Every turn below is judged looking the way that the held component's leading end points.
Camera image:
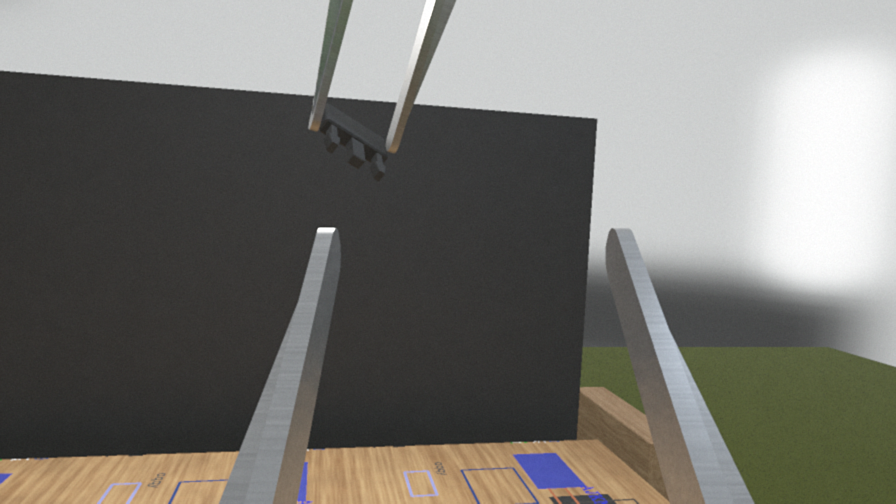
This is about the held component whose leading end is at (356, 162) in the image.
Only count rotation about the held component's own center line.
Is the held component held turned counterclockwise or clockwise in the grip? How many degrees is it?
Counterclockwise, 17.5°

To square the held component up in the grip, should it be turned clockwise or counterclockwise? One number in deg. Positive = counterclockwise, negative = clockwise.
-17.5
